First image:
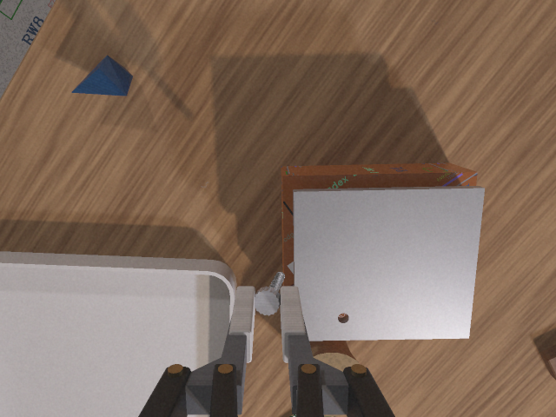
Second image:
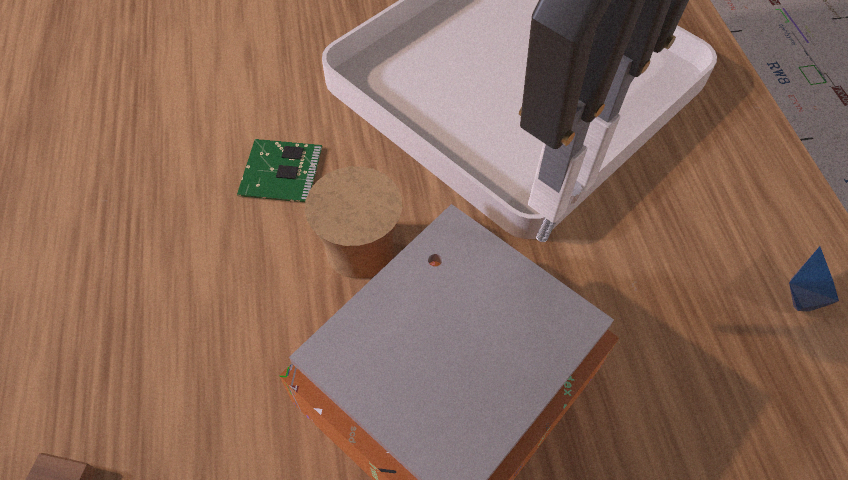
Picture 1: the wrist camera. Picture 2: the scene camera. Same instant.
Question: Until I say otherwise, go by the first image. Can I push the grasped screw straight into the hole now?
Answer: No. Swing the grasped screw's rear end 12° right and 4° away from the camera, pivoting on its tip. Move the grasped screw 28 mm right and 35 mm away from the camera. Then push it straight in.
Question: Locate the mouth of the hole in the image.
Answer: [343, 318]
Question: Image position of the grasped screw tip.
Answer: [280, 276]
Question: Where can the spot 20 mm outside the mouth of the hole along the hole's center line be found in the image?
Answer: [350, 338]
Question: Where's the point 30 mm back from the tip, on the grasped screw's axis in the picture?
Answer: [267, 301]
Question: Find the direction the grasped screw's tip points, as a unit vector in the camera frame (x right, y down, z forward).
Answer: [0.23, -0.20, 0.95]
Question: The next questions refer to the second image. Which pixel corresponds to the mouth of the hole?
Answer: [435, 260]
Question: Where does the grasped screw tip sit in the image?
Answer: [541, 238]
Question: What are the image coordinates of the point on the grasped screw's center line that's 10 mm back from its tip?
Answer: [549, 222]
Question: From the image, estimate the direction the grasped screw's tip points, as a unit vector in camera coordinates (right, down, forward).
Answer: [-0.18, 0.64, 0.74]
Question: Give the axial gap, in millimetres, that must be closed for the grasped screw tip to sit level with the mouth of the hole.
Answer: 7 mm
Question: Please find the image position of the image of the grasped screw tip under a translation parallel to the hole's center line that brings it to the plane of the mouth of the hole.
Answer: [538, 247]
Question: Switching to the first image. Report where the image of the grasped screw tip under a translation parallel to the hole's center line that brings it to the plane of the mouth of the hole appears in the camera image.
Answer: [280, 270]
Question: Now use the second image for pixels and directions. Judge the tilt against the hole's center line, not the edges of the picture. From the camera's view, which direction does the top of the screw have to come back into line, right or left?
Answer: Left
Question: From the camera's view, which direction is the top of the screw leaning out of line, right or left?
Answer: Right
